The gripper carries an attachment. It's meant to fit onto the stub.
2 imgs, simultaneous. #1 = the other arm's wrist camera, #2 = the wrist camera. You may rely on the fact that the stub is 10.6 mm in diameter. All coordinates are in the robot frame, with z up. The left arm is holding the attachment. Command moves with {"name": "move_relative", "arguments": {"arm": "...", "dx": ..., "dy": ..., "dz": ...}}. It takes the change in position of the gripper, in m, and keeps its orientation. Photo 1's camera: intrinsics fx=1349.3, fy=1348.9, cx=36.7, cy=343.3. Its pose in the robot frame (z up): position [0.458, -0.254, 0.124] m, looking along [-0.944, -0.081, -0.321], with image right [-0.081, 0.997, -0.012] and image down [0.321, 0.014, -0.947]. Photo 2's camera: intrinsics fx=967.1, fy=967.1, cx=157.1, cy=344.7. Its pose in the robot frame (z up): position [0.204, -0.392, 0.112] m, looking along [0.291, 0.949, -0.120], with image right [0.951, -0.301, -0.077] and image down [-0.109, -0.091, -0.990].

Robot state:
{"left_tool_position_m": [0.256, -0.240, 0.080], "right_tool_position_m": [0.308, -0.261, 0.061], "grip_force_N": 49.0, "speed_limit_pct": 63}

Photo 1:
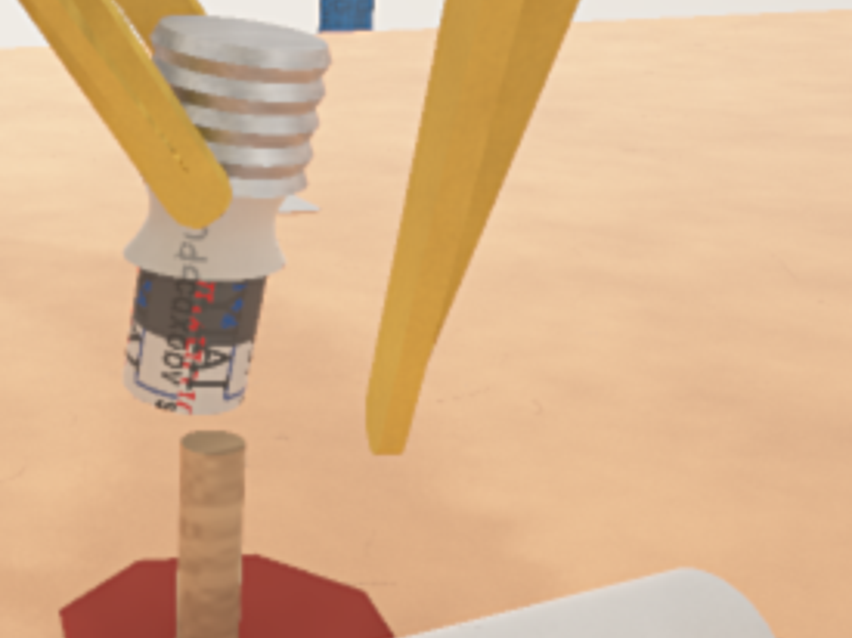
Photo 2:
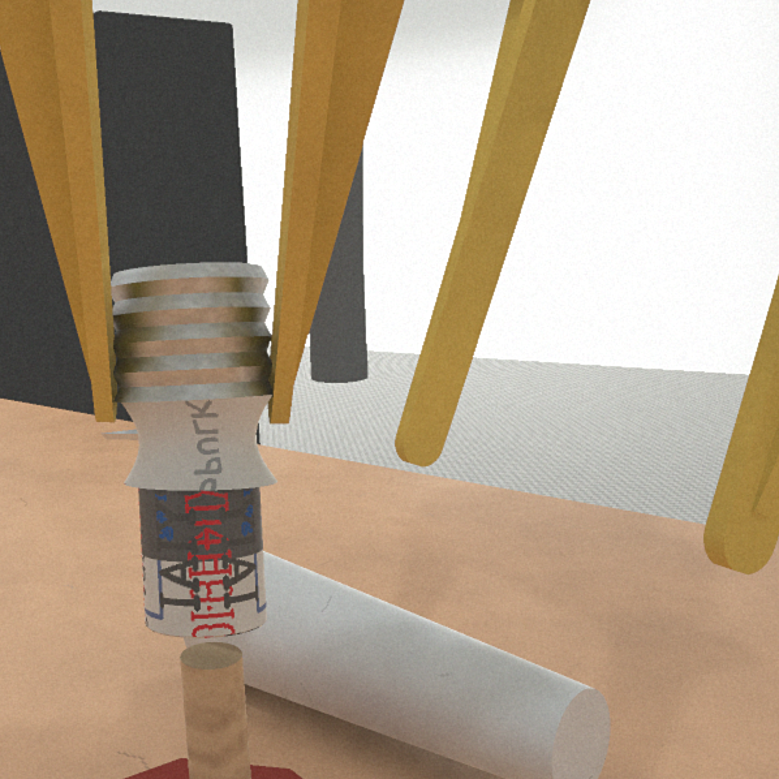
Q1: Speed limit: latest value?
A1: 63%
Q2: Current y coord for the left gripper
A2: -0.240 m
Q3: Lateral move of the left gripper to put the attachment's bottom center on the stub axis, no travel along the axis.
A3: {"name": "move_relative", "arguments": {"arm": "left", "dx": 0.002, "dy": 0.005, "dz": 0.000}}
